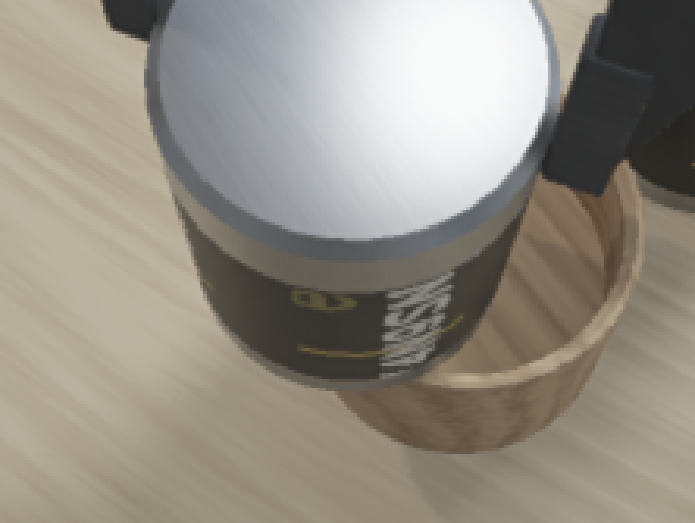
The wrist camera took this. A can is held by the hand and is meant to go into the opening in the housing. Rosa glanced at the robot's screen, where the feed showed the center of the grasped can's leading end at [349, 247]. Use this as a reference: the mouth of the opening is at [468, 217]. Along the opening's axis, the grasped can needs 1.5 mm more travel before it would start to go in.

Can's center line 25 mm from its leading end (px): [350, 185]
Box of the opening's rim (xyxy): [308, 80, 626, 371]
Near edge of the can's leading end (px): [345, 383]
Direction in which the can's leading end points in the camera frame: [-0.04, 0.50, 0.87]
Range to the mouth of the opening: 20.1 cm
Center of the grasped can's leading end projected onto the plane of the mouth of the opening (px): [349, 251]
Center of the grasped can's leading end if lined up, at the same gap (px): [468, 214]
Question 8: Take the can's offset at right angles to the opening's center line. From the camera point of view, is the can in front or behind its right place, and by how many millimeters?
In front, 6.4 mm
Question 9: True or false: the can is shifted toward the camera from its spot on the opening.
True
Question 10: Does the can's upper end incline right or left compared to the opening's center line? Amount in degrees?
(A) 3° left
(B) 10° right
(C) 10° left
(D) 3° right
D
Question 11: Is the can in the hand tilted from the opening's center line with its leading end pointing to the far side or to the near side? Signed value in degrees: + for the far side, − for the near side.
1
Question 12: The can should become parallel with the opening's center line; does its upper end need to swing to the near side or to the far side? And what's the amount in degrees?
1° to the far side
